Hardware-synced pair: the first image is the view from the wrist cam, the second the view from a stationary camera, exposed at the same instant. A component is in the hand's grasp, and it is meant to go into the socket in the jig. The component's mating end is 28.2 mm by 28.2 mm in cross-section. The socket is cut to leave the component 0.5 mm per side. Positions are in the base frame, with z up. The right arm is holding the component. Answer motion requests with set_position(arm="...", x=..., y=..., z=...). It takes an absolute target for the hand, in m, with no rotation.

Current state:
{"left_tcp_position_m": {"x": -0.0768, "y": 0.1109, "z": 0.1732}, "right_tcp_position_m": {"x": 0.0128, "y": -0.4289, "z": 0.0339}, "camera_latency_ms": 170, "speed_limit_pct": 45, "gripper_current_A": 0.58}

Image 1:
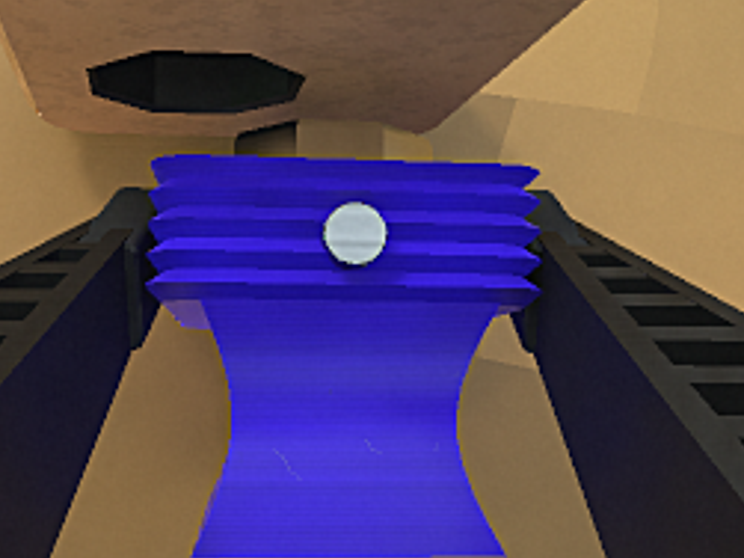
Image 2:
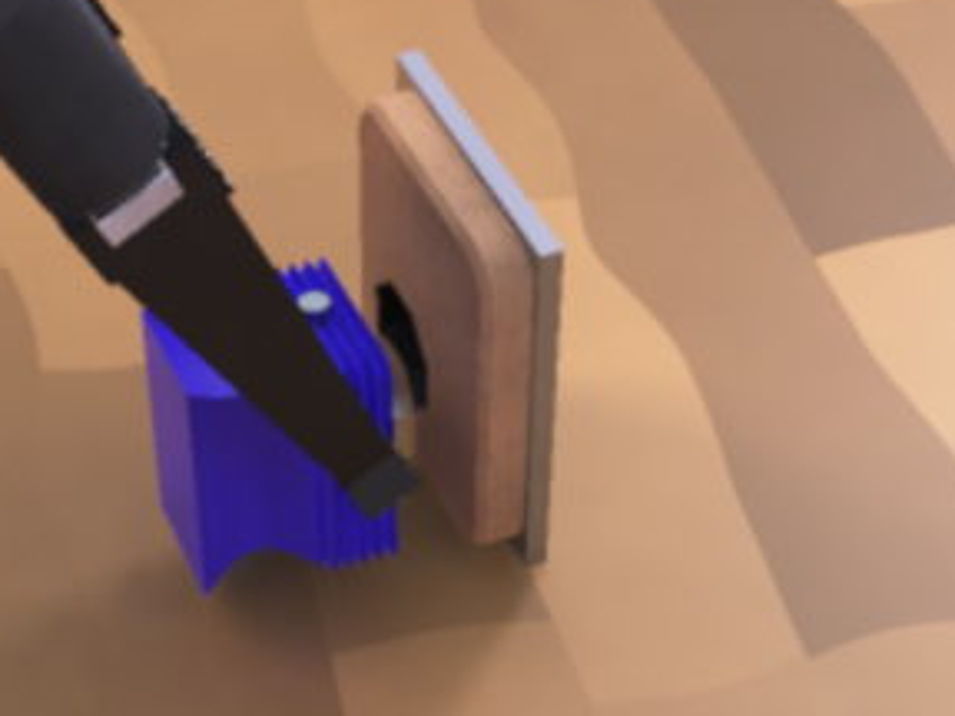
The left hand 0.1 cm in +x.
set_position(arm="left", x=-0.0758, y=0.1109, z=0.1732)
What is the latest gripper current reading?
0.58 A
